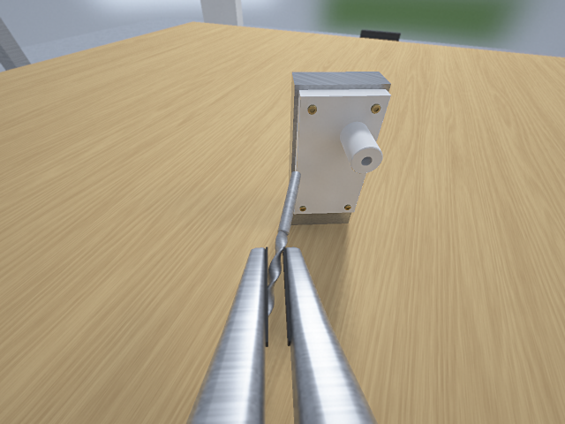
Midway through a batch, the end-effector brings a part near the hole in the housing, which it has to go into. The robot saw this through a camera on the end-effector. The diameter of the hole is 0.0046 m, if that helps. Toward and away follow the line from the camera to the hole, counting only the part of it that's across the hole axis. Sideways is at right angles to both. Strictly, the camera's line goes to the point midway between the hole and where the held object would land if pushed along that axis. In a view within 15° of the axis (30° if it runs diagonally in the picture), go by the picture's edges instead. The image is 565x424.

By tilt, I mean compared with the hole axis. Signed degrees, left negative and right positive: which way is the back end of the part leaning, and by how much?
-17°

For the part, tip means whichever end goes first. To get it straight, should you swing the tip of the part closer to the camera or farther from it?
farther

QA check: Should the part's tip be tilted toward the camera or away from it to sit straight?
The tip should be tilted 5° away from the camera.

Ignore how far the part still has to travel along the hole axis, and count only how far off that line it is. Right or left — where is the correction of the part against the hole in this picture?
Right

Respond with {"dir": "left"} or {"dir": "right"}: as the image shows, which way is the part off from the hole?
{"dir": "left"}
